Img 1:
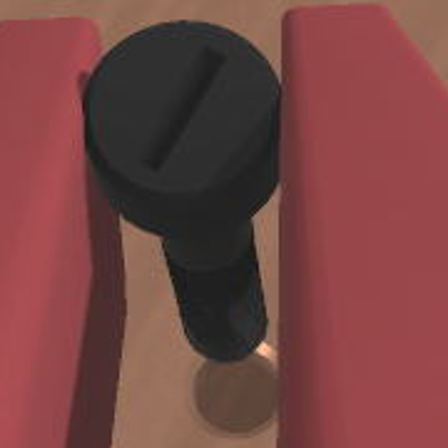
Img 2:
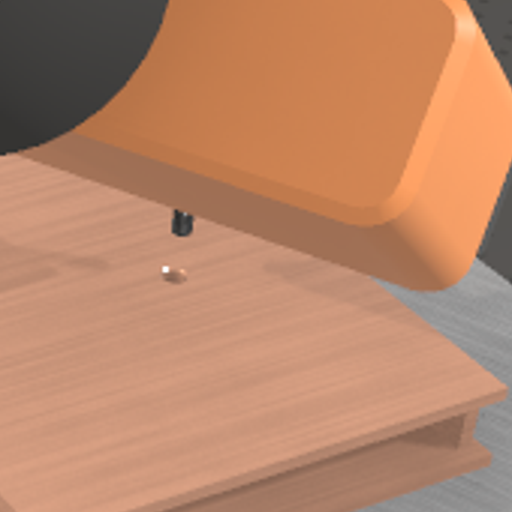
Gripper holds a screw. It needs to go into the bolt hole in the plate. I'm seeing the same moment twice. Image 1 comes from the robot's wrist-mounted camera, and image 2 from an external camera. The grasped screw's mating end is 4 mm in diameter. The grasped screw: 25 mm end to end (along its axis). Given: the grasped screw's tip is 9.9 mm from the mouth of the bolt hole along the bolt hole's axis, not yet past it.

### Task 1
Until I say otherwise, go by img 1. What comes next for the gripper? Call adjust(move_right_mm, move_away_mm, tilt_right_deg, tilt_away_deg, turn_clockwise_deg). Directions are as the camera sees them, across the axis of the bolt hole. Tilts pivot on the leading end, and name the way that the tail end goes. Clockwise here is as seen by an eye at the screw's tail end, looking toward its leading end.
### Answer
adjust(-0.1, 0.0, 0, 0, 0)
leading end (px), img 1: (225, 324)
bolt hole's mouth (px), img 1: (236, 387)
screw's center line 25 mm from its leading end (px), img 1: (181, 108)
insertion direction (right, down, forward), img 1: [0.02, 0.38, 0.93]
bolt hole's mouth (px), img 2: (174, 275)
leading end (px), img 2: (181, 231)
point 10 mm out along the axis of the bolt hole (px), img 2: (180, 230)
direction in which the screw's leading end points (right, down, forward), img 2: [-0.02, 0.86, 0.52]
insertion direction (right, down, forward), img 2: [-0.02, 0.86, 0.52]
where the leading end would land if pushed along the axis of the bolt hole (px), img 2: (174, 275)
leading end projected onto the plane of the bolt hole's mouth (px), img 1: (238, 387)

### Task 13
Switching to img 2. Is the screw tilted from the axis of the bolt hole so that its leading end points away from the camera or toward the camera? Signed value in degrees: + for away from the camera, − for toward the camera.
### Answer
0

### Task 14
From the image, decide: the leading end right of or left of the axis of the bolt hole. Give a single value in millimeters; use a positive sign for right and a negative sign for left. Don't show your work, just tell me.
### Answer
0.1
